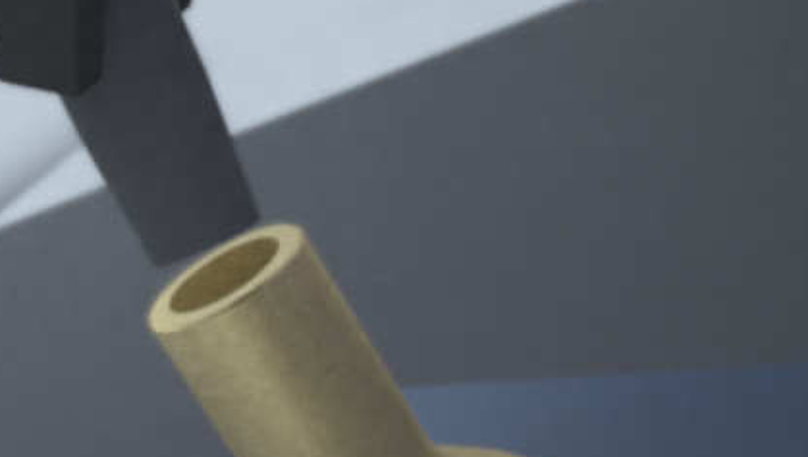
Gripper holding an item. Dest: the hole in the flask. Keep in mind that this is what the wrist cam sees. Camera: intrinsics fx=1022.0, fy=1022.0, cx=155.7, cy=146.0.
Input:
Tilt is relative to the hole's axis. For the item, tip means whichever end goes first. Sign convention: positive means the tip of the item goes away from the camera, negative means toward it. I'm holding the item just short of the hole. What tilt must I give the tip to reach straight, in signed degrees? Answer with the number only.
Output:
10

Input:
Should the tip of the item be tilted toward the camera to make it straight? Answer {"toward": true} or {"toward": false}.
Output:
{"toward": false}

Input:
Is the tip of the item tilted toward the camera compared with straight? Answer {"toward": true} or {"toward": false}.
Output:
{"toward": true}

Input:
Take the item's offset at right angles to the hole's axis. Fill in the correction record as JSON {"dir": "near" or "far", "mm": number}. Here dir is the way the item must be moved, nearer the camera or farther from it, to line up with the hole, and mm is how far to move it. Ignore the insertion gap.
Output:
{"dir": "far", "mm": 16}

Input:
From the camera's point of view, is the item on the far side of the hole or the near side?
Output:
The near side

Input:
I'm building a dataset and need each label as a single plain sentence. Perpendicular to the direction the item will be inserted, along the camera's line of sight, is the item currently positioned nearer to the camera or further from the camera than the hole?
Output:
It is positioned nearer to the camera.

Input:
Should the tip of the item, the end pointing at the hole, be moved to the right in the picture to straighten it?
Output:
Yes

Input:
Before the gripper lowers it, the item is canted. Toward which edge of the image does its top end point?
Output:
Right

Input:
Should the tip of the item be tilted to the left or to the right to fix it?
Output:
The tip should be tilted to the right.
